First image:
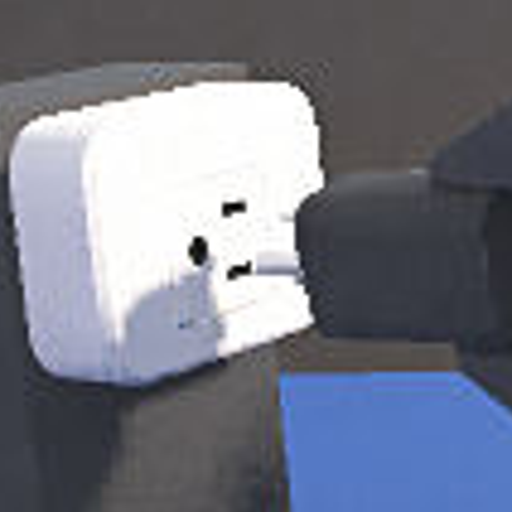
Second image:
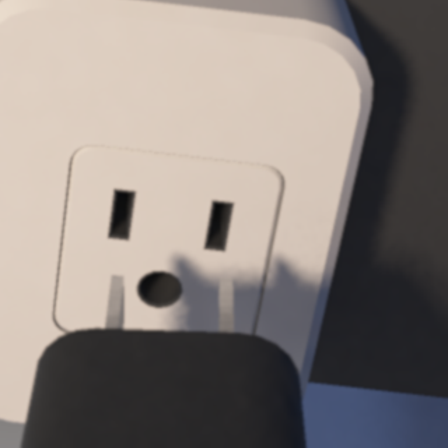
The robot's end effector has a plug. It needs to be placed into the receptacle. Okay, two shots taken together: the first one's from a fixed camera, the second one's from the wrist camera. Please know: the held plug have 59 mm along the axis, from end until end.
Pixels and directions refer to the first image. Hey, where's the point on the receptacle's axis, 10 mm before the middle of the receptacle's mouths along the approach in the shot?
(257, 247)
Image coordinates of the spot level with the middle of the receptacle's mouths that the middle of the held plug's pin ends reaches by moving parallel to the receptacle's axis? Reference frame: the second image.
(170, 257)
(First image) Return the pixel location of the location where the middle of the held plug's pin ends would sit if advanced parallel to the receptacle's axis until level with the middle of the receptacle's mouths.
(217, 249)
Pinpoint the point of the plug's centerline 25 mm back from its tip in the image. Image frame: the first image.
(379, 254)
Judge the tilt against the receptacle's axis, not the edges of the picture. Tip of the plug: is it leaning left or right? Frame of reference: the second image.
Right.
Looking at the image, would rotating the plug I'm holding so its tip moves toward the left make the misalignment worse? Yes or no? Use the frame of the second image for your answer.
No
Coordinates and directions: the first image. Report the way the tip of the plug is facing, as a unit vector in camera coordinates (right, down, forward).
[-0.80, -0.05, 0.59]
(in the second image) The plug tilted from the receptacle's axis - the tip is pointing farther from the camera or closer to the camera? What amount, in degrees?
0°
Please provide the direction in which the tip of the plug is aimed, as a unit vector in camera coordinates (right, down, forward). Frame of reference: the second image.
[0.07, -0.42, 0.91]
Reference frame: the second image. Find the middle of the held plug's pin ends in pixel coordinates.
(171, 331)
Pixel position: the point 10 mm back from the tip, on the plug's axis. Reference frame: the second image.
(168, 387)
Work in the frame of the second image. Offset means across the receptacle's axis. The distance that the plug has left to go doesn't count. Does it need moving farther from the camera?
No.
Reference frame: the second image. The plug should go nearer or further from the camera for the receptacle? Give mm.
Nearer, 0.7 mm.
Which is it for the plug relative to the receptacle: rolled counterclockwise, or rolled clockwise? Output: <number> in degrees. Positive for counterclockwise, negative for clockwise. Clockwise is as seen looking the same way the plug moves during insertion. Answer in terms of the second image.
7
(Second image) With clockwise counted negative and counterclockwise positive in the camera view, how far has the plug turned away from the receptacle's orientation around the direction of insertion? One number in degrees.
+7°
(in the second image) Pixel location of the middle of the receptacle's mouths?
(165, 253)
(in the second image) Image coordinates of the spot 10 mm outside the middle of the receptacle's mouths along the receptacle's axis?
(165, 299)
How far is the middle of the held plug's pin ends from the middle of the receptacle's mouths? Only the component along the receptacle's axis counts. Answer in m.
0.0156 m
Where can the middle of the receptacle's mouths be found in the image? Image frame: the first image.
(219, 244)
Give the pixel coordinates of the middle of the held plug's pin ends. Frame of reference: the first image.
(278, 253)
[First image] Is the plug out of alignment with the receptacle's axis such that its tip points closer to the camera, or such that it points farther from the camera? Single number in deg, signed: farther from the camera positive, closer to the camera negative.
1
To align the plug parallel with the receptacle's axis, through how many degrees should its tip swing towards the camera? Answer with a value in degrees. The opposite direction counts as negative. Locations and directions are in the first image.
1
